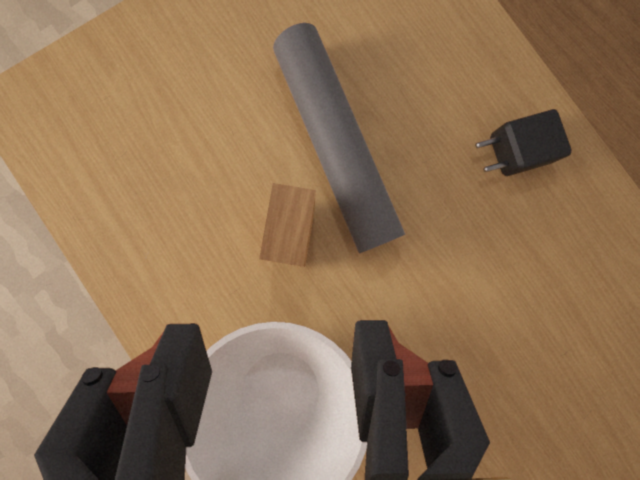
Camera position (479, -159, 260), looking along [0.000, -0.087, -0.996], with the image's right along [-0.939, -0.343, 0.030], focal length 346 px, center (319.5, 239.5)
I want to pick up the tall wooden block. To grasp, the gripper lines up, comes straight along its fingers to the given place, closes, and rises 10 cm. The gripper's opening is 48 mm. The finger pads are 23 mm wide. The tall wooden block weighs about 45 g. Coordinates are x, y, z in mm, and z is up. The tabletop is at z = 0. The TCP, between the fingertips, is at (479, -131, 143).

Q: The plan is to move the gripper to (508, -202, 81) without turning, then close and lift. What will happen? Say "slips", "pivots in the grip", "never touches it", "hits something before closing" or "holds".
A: never touches it

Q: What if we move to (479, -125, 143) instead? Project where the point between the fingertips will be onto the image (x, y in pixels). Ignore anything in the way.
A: (273, 365)

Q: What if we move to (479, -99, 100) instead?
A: (262, 395)
